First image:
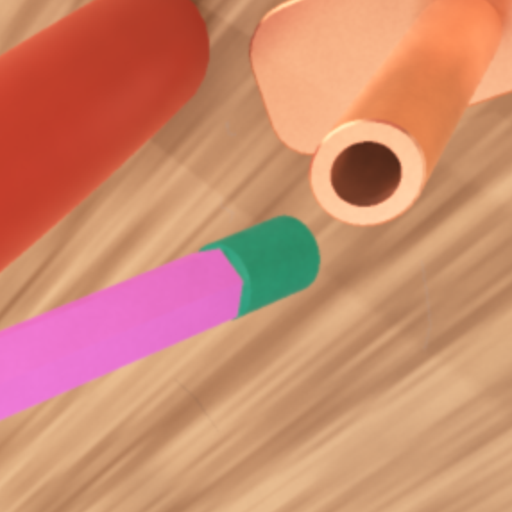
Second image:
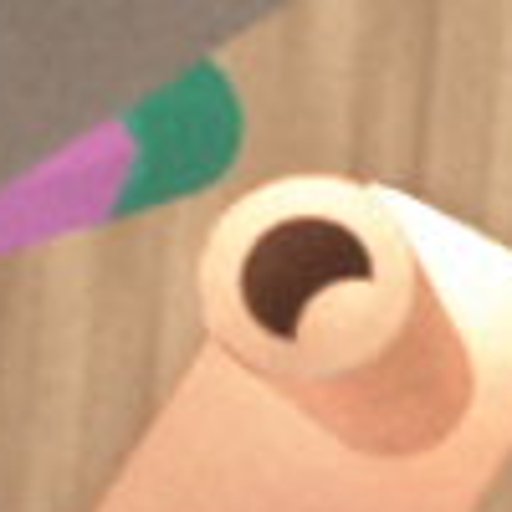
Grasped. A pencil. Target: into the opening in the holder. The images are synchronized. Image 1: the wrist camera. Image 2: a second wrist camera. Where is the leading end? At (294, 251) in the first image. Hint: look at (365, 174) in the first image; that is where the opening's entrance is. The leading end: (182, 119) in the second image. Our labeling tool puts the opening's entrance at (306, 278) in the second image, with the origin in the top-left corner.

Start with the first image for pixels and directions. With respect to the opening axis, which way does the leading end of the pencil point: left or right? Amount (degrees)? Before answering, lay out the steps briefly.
Leading end at (294, 251)
30 mm back along its center line: (94, 335)
If it were straight, that would be at (217, 364)
The difference has a component of 135.8 px left
At about 9.57 px/mm, that's 135.8 / 9.57 = 14.2 mm
Its rear end leans asin(14.2 / 30) = 28° that way, so its leading end points right
=> Right, 28 degrees
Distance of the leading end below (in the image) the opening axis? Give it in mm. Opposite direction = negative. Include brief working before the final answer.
Leading end at (294, 251), opening at (365, 174)
Gap along the axis ≈ 41.7 mm
Pushed straight in, it lands at (371, 140)
Its miss has a component of 34.9 px up in the image
Scale that way ≈ 7.07 px/mm
Offset = 34.9 / 7.07 = 4.9 mm
=> -4.9
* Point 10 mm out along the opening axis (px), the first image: (349, 198)
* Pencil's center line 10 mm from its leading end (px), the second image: (91, 145)
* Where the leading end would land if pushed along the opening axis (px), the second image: (267, 224)
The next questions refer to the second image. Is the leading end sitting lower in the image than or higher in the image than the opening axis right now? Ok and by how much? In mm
Higher, 4.2 mm
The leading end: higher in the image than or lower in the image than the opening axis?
Higher
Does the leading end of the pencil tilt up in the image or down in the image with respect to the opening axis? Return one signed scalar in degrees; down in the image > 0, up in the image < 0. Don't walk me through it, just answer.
-17
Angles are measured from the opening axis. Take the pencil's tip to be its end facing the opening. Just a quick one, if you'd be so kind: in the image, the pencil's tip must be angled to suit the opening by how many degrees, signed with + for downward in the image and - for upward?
+17°
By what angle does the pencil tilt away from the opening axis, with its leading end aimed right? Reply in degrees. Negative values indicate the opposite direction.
23
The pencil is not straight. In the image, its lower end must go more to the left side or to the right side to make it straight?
left
